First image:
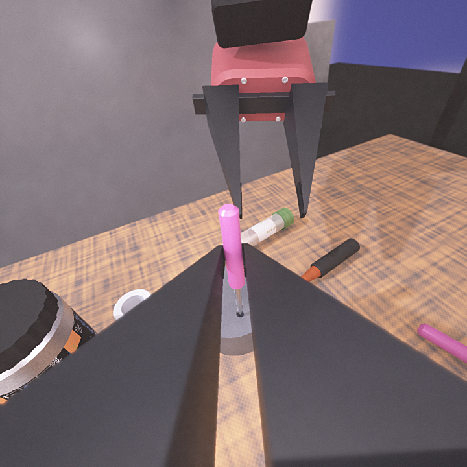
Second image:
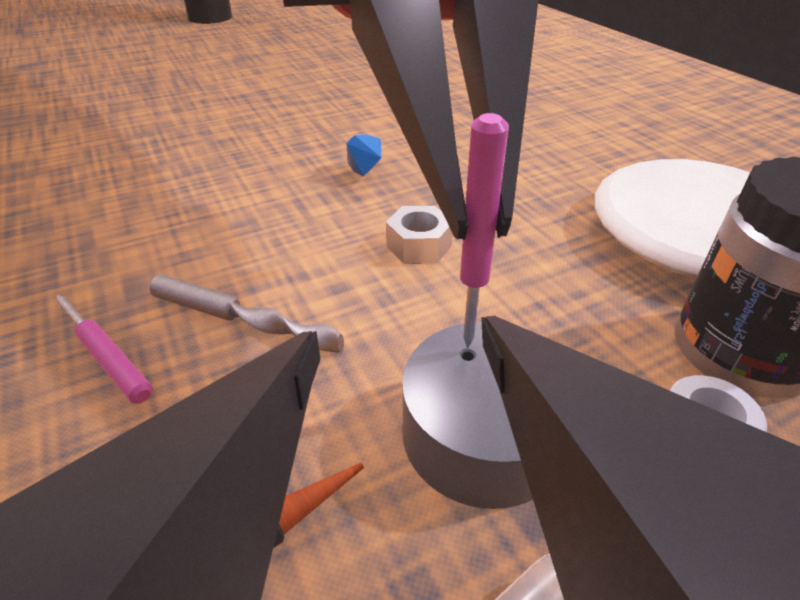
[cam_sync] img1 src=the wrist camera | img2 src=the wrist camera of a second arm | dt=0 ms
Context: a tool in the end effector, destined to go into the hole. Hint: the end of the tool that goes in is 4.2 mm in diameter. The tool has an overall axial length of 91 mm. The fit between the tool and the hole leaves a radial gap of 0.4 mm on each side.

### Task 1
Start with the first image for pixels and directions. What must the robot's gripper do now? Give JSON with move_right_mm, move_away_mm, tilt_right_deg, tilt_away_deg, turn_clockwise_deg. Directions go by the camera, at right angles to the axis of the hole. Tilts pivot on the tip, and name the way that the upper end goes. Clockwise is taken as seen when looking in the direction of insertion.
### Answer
{"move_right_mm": 0.2, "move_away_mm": 1.7, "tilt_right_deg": -2, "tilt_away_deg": -2, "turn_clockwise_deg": 0}
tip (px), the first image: (240, 314)
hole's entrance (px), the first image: (240, 313)
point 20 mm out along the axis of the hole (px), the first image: (238, 297)
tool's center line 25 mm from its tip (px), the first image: (237, 292)
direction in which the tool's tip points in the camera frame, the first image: [0.08, 0.77, 0.63]
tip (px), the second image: (467, 347)
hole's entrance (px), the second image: (467, 354)
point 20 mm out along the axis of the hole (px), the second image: (472, 315)
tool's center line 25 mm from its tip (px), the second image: (472, 299)
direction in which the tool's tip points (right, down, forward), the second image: [0.02, 0.73, 0.69]
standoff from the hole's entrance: 2 mm
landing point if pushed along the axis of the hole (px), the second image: (467, 351)
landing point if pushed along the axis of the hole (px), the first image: (240, 315)
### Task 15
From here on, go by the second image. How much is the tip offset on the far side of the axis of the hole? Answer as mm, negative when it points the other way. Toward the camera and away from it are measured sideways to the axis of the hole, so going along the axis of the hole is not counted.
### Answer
2
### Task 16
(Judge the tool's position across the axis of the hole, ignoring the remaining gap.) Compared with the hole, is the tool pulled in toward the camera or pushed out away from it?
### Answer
Pushed out
